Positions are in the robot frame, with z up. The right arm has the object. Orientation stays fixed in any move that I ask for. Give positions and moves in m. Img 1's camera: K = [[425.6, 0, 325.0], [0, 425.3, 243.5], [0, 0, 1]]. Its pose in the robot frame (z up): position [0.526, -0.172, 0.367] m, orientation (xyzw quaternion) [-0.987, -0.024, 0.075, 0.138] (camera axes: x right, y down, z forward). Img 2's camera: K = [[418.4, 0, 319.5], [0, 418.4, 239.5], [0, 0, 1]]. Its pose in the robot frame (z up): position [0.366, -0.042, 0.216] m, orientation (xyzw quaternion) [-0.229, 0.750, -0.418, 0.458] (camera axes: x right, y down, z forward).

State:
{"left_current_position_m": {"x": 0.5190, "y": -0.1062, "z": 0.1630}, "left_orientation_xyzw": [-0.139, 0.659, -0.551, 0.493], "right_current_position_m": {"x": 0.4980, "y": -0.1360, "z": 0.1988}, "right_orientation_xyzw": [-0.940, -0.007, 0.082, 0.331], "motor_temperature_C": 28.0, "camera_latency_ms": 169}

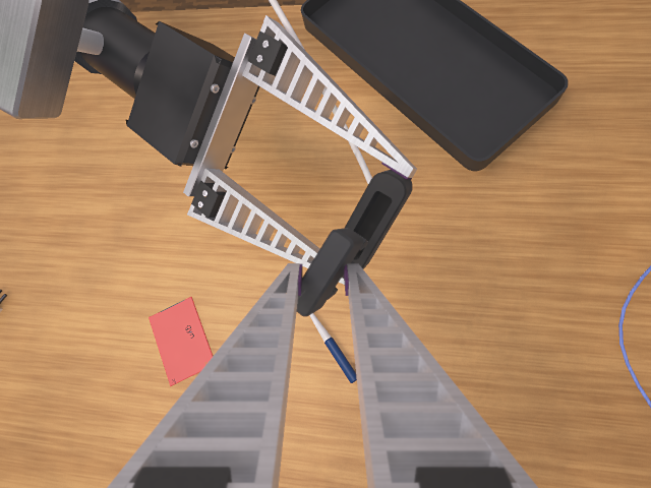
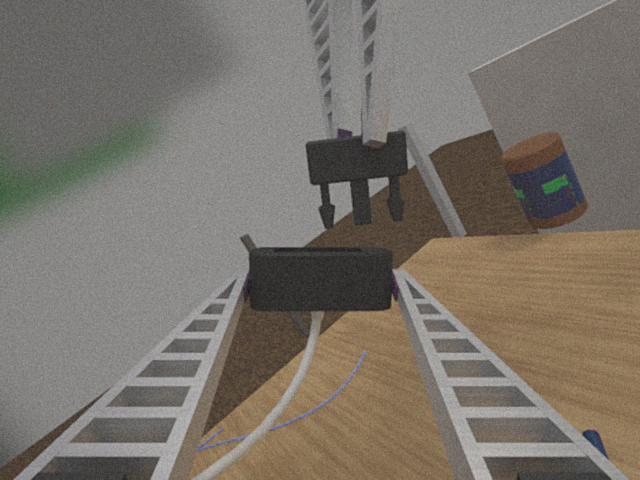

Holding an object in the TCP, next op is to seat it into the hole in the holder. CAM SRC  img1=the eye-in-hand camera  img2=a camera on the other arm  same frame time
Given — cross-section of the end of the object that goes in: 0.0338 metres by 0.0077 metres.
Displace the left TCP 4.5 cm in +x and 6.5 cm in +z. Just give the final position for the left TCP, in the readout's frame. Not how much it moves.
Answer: {"x": 0.5640, "y": -0.1062, "z": 0.2280}

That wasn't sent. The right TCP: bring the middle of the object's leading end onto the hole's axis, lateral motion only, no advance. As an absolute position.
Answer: {"x": 0.5054, "y": -0.1223, "z": 0.2079}
